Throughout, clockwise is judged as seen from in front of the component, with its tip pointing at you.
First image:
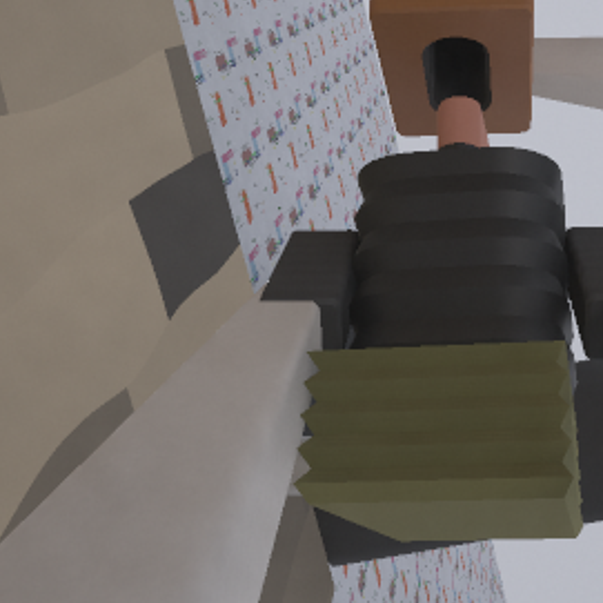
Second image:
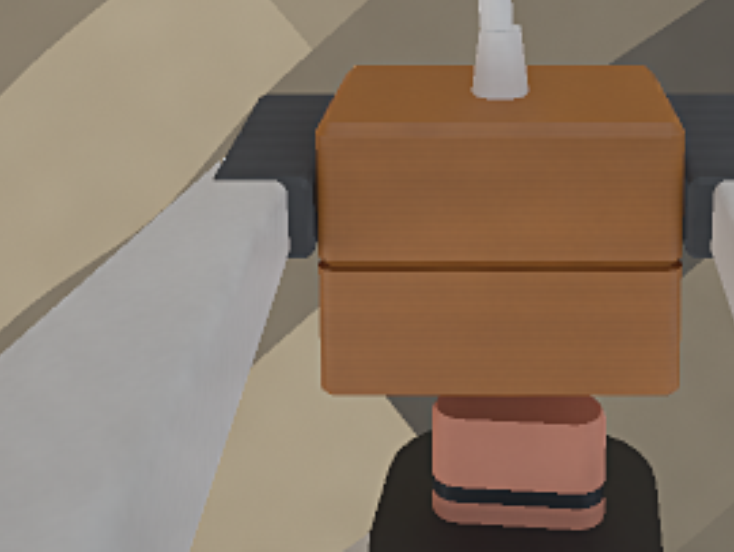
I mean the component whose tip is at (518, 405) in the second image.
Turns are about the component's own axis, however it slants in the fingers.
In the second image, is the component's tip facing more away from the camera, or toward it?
Toward
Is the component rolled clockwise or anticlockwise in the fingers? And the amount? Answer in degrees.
Clockwise, 8 degrees
